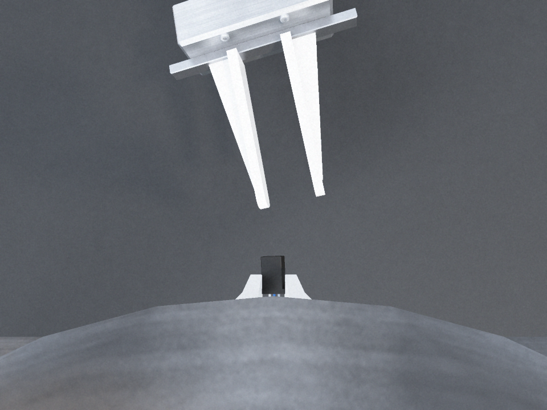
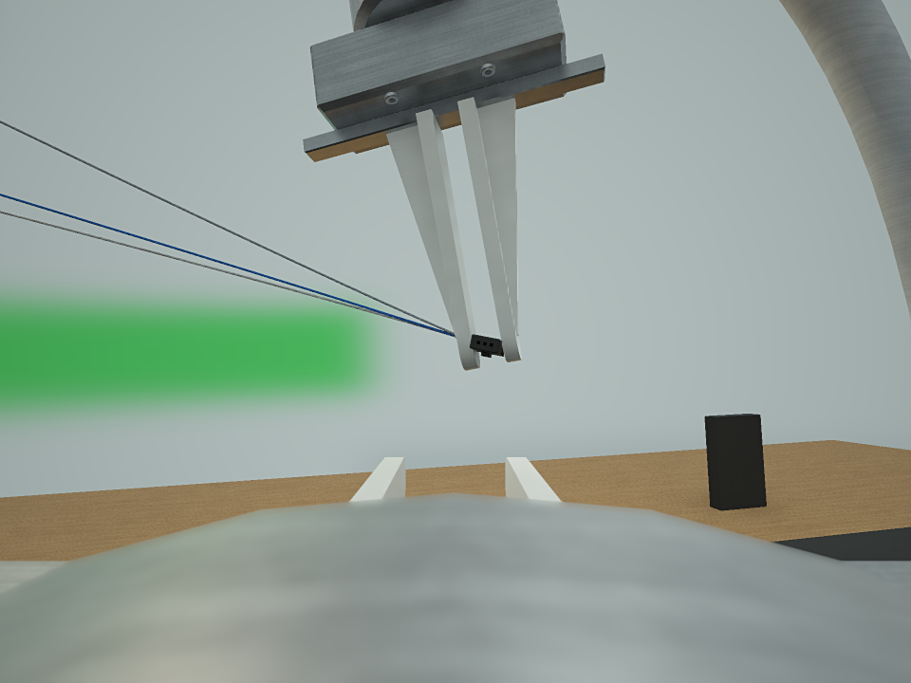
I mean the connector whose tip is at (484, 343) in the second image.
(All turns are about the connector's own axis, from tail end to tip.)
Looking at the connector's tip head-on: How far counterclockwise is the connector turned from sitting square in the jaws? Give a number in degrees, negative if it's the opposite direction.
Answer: -22
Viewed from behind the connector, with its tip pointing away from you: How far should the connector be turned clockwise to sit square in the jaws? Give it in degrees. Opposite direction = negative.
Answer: +22
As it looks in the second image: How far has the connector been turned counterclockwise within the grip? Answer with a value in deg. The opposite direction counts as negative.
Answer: -22
